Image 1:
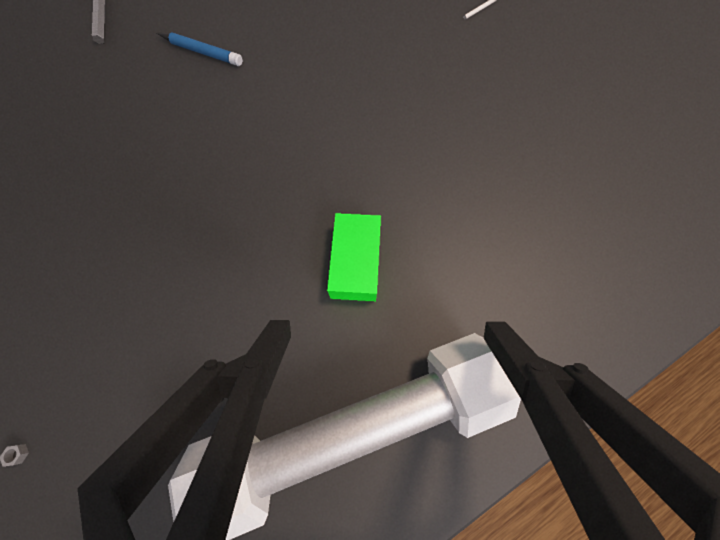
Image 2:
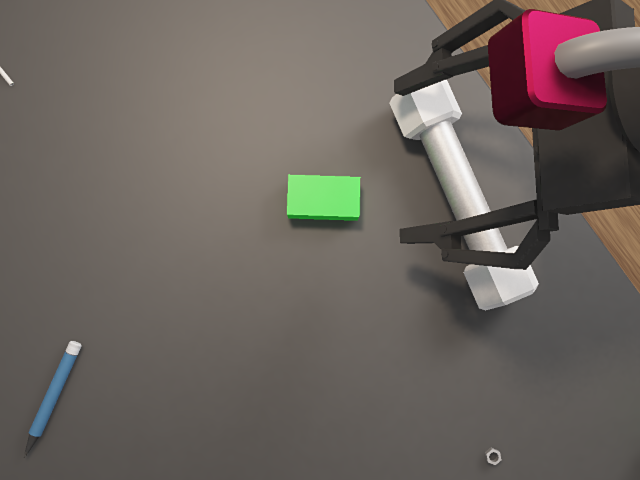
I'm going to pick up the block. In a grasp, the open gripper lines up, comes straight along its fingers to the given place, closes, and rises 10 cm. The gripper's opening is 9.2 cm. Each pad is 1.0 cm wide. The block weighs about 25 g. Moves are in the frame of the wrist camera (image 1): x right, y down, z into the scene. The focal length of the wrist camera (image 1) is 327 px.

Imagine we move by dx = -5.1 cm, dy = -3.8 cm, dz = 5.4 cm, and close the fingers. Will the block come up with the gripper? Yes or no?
No

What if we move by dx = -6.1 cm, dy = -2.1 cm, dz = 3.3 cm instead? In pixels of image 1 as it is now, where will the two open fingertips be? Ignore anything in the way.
(197, 282) and (356, 283)

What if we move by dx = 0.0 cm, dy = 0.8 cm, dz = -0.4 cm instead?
(288, 348) and (487, 349)

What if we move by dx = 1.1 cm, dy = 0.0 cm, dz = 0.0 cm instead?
(314, 328) and (508, 329)

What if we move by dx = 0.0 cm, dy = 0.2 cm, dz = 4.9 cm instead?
(307, 317) and (454, 318)

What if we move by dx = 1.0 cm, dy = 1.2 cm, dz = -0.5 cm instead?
(310, 357) and (511, 359)

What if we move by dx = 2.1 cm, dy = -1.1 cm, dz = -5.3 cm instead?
(322, 325) and (619, 327)

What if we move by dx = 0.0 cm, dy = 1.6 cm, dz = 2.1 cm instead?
(298, 350) and (469, 352)
